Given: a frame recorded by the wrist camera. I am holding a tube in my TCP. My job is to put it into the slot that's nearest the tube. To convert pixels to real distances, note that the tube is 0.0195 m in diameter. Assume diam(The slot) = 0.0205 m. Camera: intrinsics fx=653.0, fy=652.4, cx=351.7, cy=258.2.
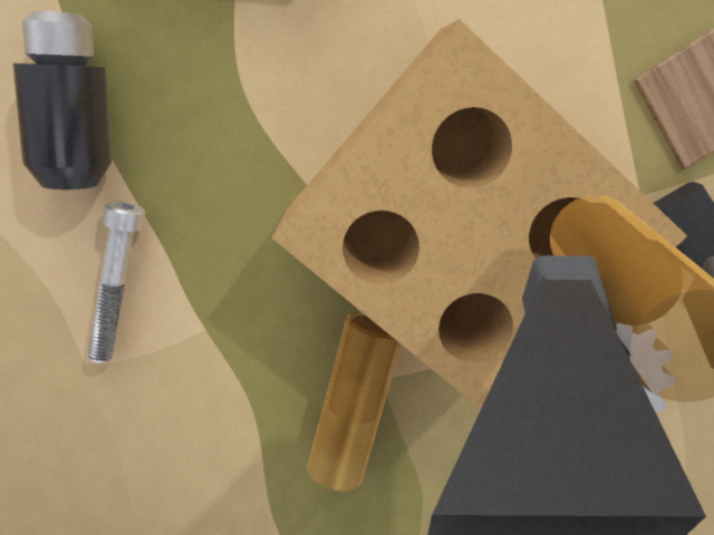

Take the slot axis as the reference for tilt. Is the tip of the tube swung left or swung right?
It's swung right.
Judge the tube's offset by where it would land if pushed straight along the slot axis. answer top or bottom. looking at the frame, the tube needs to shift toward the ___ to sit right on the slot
bottom
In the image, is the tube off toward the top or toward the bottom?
Top
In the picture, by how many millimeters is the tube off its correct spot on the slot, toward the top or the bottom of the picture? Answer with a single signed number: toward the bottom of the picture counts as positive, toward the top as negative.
-4.4 mm
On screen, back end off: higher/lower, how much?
Lower, 4.2°
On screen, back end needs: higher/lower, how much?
Higher, 4.2°
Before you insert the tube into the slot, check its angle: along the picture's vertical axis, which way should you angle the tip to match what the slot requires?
Down
